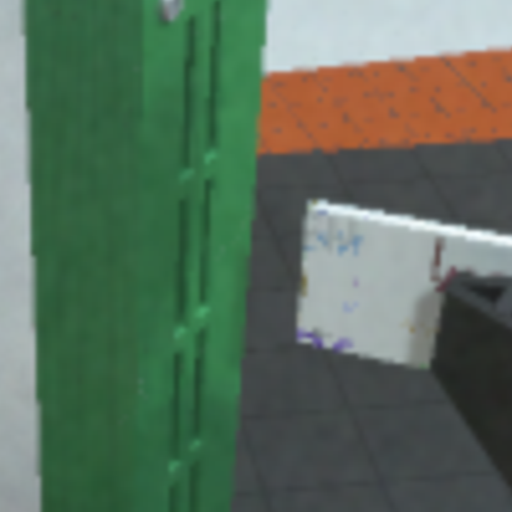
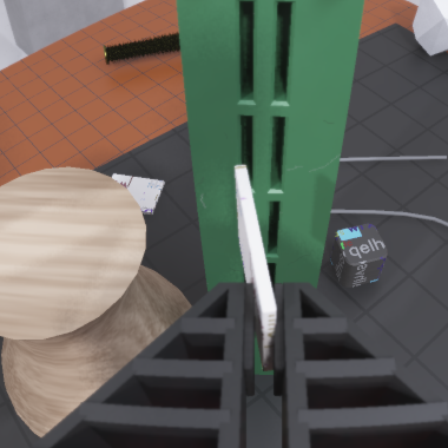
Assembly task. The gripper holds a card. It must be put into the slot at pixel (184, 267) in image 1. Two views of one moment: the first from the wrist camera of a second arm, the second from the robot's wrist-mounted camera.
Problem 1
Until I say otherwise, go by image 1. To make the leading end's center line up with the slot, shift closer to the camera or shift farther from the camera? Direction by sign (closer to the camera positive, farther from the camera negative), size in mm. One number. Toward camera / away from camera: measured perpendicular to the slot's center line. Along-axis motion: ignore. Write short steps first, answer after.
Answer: Image 1: leading end at (302, 272), slot at (184, 267)
Image 2: leading end at (242, 205), slot at (246, 156)
Let g be the gap along the axis, d the offset away from image 1's camera, and s the offset downward in image 1
s ≈ -5.1 mm
In image 1 it looks 17.2 mm out along the axis: 0.91 g + 0.42 d + 0.01 s = 17.2
In image 2 it looks -0.3 mm across the axis (right is positive): 0.85 d - 0.53 s = -0.3
Solving: g = 20.6 mm, d = -3.5 mm
So: -3.5

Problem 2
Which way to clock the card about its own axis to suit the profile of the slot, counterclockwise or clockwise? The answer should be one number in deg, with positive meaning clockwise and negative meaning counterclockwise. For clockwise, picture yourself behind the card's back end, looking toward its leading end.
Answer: 1

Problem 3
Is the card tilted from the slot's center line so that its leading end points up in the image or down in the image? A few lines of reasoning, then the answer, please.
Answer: Leading end at (302, 272)
20 mm back along its center line: (434, 299)
If it were straight, that would be at (425, 313)
The difference has a component of 17.1 px up in the image
At about 6.91 px/mm, that's 17.1 / 6.91 = 2.5 mm
Its back end leans asin(2.5 / 20) = 7° that way, so its leading end points down in the image
So: Down

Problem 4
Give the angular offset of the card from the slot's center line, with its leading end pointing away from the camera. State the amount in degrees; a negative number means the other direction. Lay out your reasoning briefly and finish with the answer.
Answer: If it were straight, the card would be seen about 69° from end-on
It's seen about 78° from end-on
Its back end leans 78 - 69 = 9° farther from the camera, so its leading end points closer to the camera
So: -9

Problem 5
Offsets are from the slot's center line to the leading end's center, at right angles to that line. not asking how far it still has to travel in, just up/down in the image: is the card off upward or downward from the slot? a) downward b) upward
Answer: b

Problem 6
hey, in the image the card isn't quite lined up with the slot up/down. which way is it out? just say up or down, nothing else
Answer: up
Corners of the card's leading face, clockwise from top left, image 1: (310, 200), (299, 333), (295, 340), (306, 207)
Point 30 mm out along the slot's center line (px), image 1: (354, 325)
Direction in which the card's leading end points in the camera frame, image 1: [-0.92, -0.23, 0.33]
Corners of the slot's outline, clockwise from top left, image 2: (240, 117), (253, 117), (252, 190), (241, 190)
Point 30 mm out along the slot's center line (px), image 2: (239, 259)
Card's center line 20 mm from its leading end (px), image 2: (257, 286)
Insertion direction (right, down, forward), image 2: [0.03, -0.74, 0.67]
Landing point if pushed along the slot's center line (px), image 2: (247, 137)
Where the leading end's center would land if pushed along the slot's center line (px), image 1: (185, 233)
